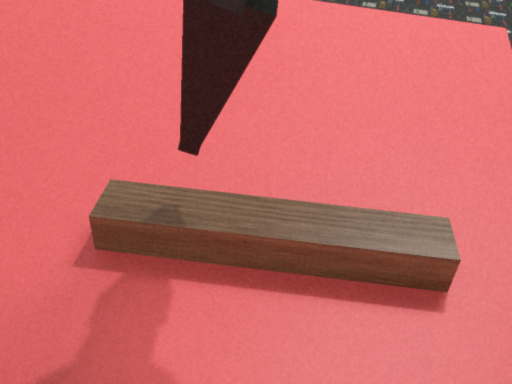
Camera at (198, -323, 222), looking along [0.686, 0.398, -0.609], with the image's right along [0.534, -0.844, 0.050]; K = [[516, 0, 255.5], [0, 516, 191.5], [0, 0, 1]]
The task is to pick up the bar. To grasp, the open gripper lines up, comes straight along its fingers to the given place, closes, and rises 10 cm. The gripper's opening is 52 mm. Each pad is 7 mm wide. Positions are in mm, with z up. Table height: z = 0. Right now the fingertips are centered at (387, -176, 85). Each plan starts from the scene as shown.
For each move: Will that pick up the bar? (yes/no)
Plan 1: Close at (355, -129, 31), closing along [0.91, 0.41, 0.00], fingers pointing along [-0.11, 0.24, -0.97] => no
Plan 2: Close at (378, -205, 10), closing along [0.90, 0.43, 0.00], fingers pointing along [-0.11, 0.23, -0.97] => no
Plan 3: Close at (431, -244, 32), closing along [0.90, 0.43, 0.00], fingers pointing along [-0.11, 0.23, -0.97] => no
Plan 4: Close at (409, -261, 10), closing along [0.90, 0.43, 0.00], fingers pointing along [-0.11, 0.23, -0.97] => no
